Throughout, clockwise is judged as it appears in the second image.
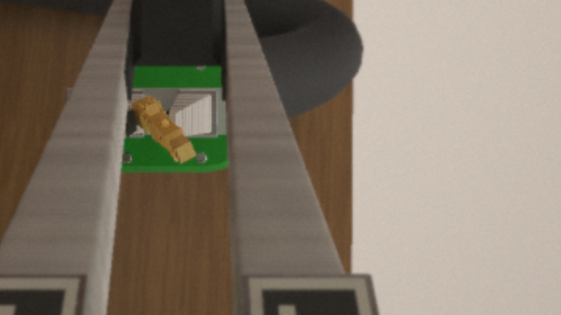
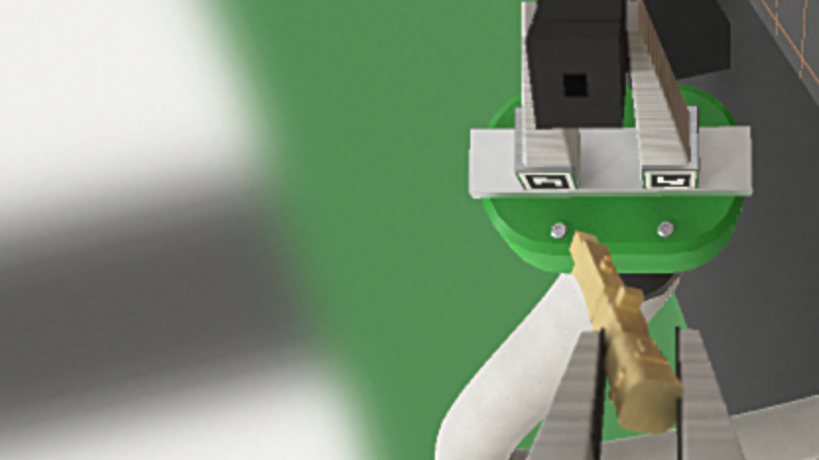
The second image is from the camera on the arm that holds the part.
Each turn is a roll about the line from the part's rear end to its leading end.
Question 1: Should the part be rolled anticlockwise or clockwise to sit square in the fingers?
anticlockwise
